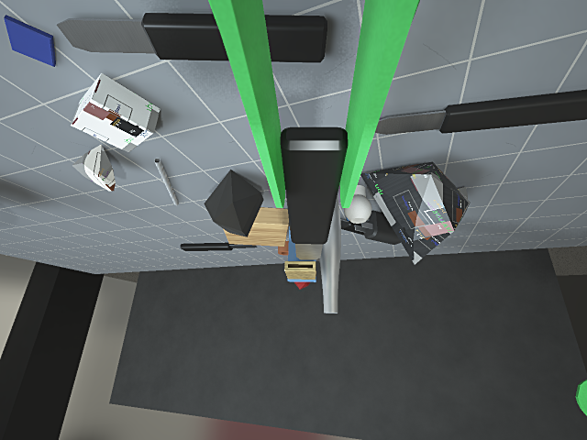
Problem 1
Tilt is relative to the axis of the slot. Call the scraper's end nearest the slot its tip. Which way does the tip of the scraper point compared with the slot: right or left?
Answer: Left
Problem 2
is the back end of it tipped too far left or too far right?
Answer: right
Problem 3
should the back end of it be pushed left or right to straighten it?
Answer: left
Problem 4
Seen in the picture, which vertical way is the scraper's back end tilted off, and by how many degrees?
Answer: Up, 2°
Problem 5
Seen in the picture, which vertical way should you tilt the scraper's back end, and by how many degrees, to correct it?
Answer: Down, 2°
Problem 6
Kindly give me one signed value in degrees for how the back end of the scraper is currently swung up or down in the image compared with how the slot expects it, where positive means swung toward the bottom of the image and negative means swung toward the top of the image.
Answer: -2°
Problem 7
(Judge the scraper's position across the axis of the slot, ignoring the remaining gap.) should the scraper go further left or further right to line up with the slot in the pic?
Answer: further left
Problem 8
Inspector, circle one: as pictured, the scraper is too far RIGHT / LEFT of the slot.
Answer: Right
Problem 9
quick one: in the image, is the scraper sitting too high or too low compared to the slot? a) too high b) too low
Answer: a
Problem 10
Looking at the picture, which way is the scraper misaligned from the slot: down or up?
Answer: Up
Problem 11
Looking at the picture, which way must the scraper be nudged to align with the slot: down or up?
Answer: Down
